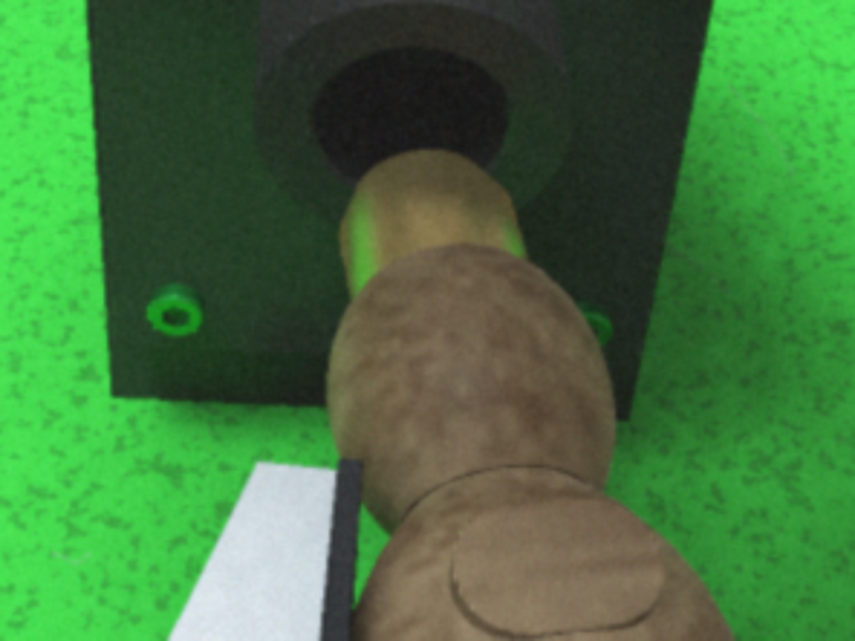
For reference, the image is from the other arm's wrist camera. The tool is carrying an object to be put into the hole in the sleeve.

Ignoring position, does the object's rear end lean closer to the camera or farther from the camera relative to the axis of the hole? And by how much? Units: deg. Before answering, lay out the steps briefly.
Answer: If it were straight, the object would be seen about 44° from end-on
It's seen about 52° from end-on
Its rear end leans 52 - 44 = 8° farther from the camera, so its tip points closer to the camera
=> Farther, 8°

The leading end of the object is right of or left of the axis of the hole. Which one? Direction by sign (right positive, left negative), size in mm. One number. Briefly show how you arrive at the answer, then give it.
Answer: Tip at [418, 193], hole at [411, 126]
Gap along the axis ≈ 3.5 mm
Pushed straight in, it lands at [416, 157]
Its miss has a component of 4.4 px right
Scale that way ≈ 14.93 px/mm
Offset = 4.4 / 14.93 = 0.3 mm
=> 0.3

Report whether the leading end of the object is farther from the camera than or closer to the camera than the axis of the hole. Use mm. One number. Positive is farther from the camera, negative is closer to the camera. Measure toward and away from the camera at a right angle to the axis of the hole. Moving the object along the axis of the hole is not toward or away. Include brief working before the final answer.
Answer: Tip at [418, 193], hole at [411, 126]
Gap along the axis ≈ 3.5 mm
Pushed straight in, it lands at [416, 157]
Its miss has a component of 30.6 px farther from the camera
Scale that way ≈ 11.03 px/mm
Offset = 30.6 / 11.03 = 2.8 mm
=> 2.8

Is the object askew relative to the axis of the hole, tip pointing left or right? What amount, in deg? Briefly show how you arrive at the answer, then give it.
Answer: Tip at [418, 193]
30 mm back along its center line: [523, 626]
If it were straight, that would be at [435, 594]
The difference has a component of 87.7 px right
At about 19.02 px/mm, that's 87.7 / 19.02 = 4.6 mm
Its rear end leans asin(4.6 / 30) = 9° that way, so its tip points left
=> Left, 9°
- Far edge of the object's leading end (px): [418, 233]
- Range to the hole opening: 11.9 cm
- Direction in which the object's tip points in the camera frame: [-0.11, -0.67, 0.73]
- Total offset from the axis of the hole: 2.8 mm
